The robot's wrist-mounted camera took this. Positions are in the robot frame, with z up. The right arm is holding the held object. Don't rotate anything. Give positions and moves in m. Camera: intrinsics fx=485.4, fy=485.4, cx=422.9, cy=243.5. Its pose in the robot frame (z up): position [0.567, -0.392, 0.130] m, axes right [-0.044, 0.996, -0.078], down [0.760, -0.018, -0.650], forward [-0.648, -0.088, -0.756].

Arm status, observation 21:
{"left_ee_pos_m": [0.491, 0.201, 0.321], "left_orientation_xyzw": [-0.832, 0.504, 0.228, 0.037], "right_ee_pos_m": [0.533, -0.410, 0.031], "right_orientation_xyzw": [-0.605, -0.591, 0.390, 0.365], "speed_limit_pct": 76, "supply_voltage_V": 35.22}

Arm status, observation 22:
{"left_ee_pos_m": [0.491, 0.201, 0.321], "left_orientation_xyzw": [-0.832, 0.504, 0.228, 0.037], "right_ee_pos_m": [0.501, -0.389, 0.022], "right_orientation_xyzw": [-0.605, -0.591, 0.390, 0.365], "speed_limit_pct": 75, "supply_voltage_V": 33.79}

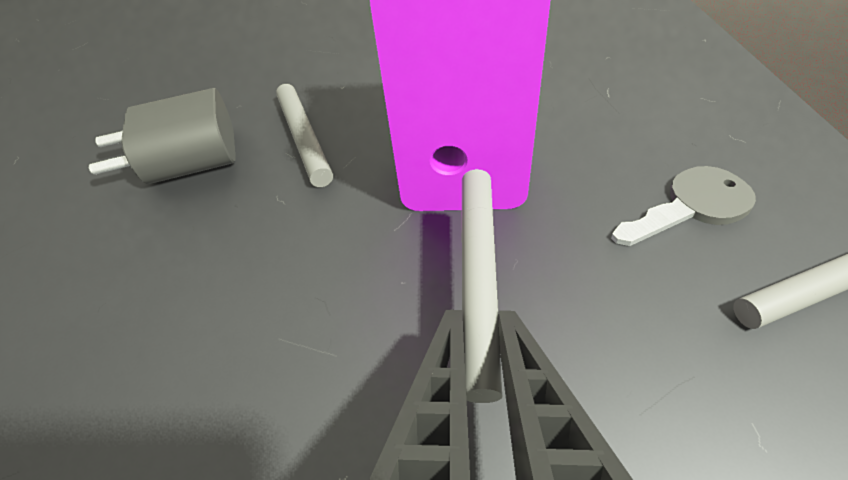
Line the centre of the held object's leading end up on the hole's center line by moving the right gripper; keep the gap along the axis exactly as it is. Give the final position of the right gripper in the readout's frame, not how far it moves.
[0.501, -0.398, 0.020]
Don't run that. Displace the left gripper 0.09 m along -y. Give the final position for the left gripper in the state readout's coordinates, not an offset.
[0.491, 0.111, 0.321]
